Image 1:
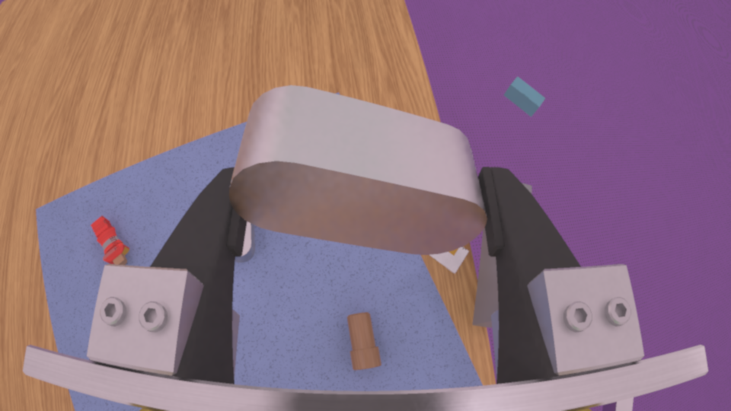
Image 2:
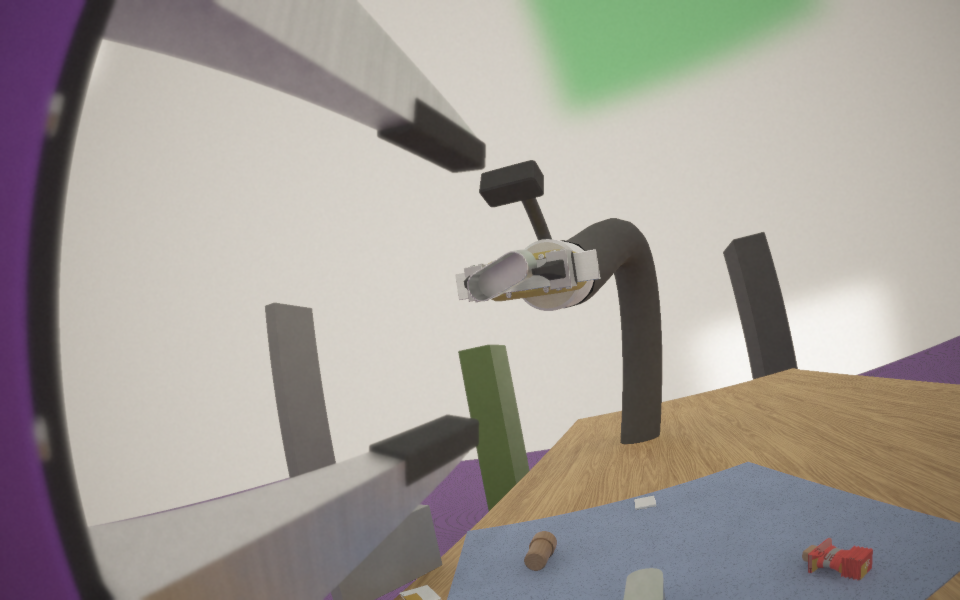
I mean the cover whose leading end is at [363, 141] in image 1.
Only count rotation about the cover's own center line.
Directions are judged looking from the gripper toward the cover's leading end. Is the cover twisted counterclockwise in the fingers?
no
